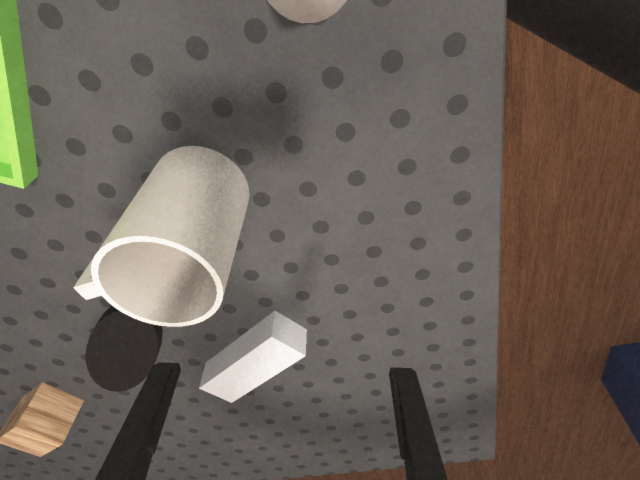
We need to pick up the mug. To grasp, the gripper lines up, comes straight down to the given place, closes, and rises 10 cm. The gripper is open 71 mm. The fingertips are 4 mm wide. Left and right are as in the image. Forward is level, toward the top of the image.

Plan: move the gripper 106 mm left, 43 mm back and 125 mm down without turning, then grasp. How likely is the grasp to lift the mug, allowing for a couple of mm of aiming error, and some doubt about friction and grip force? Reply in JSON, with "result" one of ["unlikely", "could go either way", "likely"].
{"result": "likely"}

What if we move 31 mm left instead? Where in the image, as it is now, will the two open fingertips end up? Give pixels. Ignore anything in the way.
(88, 364) and (297, 369)

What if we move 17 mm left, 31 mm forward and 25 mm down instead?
(131, 248) and (340, 253)

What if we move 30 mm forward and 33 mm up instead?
(109, 416) and (422, 422)

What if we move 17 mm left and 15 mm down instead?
(146, 330) and (339, 334)
